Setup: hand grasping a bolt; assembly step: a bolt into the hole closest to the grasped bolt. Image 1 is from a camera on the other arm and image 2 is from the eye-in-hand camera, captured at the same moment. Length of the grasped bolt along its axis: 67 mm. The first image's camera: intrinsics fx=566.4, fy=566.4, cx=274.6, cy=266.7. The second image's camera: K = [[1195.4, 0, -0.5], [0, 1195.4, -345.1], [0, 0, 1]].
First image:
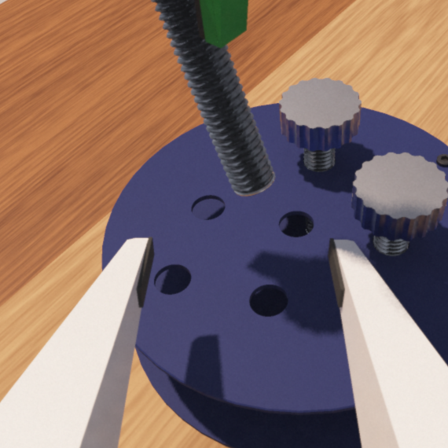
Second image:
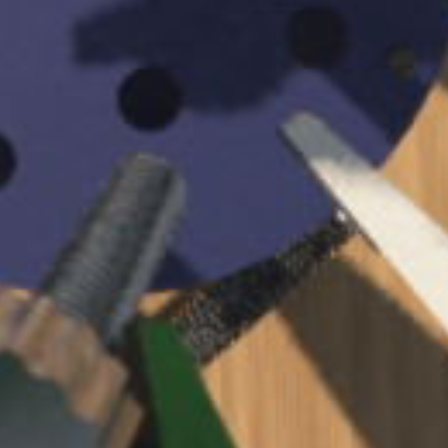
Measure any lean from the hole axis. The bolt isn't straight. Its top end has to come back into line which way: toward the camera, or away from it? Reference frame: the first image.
toward
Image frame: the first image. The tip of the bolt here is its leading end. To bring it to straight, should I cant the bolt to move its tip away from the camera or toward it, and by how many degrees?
Tip away from the camera, 13°
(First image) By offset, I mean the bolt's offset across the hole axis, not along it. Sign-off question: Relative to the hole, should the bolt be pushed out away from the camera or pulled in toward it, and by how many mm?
In toward the camera, 5.9 mm
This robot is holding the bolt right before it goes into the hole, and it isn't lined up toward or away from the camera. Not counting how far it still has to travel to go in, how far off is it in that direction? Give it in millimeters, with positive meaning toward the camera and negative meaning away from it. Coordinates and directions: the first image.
-5.9 mm
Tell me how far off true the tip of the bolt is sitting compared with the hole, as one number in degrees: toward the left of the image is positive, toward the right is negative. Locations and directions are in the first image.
-14°
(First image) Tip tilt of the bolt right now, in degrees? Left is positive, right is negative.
-14°
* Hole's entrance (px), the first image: (268, 300)
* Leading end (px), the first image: (254, 183)
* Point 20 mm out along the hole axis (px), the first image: (264, 262)
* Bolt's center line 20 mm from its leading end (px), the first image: (227, 116)
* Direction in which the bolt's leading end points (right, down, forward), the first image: [0.30, 0.72, 0.62]
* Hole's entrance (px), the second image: (150, 100)
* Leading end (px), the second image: (148, 190)
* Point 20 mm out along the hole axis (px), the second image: (160, 145)
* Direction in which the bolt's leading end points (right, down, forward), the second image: [0.36, -0.01, 0.93]
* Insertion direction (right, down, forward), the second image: [0.04, -0.01, 1.00]
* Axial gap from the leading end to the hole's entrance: 46.1 mm
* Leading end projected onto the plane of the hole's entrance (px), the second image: (127, 78)
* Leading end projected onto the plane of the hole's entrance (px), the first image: (266, 285)
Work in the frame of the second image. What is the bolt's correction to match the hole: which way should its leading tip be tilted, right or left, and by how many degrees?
Left, 19 degrees
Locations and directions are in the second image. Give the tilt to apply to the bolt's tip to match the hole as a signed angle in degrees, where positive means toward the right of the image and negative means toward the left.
-19°
